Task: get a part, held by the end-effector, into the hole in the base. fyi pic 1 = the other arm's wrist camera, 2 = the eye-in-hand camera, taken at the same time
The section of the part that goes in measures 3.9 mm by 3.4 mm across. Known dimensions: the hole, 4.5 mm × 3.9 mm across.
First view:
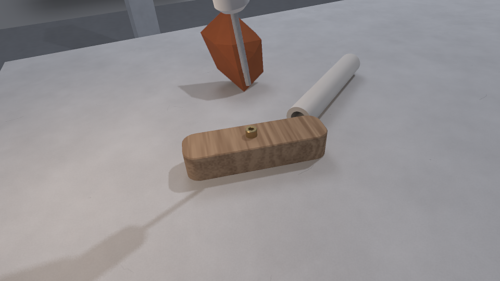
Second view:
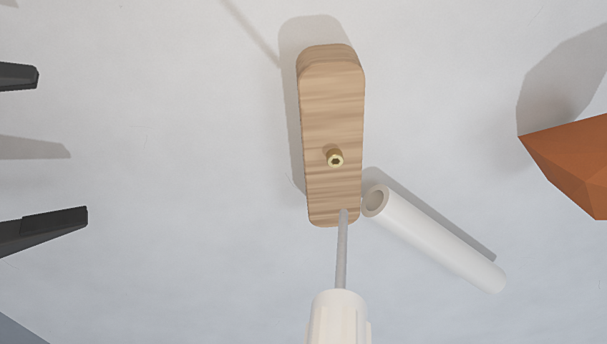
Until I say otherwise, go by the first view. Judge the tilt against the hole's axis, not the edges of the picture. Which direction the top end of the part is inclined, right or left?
It is inclined to the left.

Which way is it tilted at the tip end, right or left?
right

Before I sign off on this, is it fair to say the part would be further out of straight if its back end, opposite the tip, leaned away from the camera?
No

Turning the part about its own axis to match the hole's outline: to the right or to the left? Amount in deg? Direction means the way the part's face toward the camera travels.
Unclear from this view: somewhere between 23° left and 15° right. A closer look or another angle would help.

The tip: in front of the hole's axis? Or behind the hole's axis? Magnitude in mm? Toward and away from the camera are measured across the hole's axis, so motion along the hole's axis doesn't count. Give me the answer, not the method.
In front, 0.8 mm

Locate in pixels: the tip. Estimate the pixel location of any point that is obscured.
(248, 84)

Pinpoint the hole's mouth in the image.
(251, 128)

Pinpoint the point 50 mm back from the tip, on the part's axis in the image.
(232, 6)

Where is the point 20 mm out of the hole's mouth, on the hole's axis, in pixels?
(249, 104)

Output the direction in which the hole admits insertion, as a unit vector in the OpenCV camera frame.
[0.05, 0.80, 0.60]

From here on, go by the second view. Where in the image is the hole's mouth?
(335, 161)

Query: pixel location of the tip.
(343, 211)

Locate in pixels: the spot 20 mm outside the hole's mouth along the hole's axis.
(340, 188)

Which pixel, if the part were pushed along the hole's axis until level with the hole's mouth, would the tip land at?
(334, 161)

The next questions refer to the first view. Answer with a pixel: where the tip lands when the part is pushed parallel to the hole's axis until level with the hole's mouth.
(251, 129)

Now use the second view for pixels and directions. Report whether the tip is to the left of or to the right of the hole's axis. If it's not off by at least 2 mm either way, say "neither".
neither
